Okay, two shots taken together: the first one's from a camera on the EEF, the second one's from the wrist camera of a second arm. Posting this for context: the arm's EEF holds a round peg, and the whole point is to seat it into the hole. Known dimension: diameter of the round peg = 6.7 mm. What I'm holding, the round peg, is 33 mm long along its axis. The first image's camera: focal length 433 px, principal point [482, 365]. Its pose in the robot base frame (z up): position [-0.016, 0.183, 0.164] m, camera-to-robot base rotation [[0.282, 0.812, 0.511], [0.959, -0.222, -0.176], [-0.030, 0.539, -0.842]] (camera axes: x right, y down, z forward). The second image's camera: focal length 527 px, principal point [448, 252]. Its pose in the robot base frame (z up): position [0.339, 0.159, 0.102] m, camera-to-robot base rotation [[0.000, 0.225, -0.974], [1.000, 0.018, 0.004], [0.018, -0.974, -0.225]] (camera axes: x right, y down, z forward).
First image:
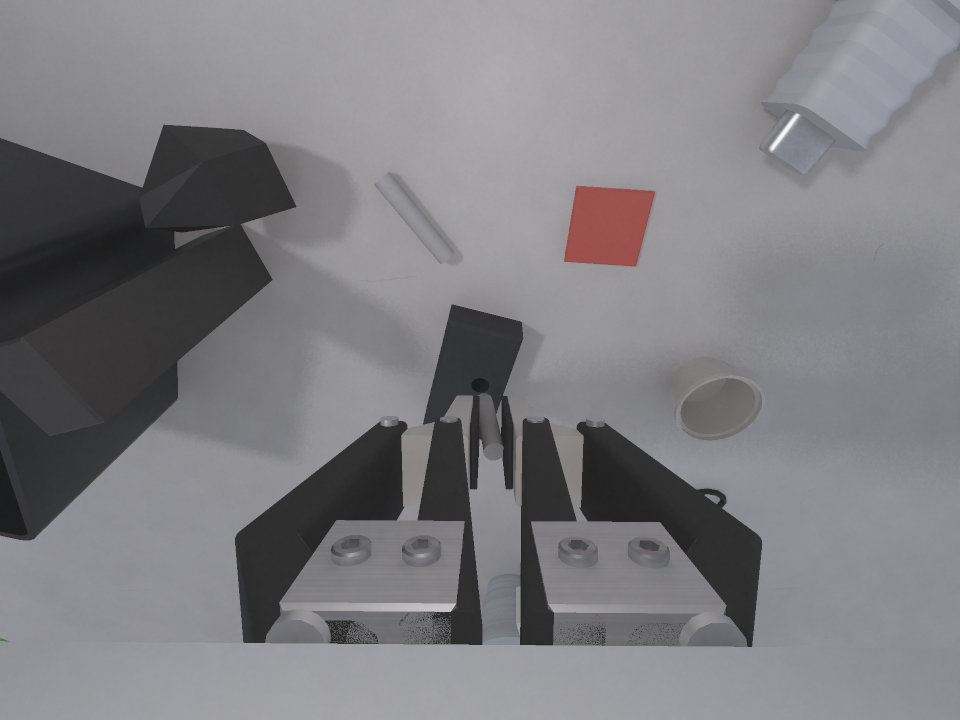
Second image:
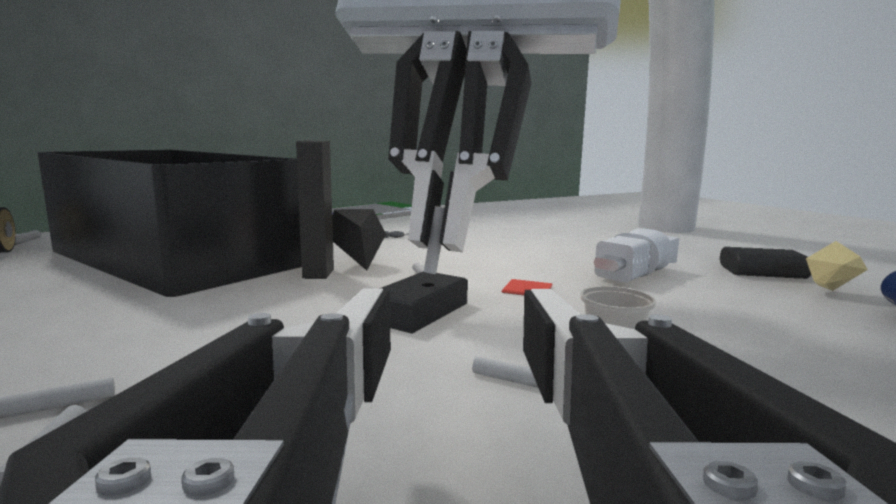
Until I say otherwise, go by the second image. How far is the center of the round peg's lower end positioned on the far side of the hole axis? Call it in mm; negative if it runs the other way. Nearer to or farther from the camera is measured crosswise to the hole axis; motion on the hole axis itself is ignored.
-2.4

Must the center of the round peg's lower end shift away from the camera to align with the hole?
Yes

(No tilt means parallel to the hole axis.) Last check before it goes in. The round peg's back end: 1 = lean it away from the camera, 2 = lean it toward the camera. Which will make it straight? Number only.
2

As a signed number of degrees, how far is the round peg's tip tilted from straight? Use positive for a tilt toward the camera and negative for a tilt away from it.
+6°

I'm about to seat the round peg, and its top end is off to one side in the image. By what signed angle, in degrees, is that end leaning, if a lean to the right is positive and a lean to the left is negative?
10°

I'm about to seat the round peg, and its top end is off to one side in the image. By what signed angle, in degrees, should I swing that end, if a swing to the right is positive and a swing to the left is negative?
-10°

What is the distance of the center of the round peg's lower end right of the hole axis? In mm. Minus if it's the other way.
0.9

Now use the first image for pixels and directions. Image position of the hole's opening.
[480, 385]

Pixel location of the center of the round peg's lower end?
[483, 400]

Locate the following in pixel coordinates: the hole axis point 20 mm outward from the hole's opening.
[478, 417]

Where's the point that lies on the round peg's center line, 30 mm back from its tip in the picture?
[493, 445]

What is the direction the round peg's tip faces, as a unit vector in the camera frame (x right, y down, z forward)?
[-0.10, -0.40, 0.91]

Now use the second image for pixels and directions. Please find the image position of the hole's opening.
[427, 284]

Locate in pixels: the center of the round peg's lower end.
[429, 272]

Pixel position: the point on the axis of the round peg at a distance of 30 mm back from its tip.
[440, 214]

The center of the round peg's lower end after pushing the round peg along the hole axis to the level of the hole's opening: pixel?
[429, 286]

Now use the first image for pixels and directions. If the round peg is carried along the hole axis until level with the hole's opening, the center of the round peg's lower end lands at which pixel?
[484, 389]

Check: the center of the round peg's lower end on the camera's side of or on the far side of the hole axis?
Far side

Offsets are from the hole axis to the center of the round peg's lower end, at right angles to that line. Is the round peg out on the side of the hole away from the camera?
Yes

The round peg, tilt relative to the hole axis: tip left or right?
Left

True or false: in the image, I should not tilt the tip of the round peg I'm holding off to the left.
True
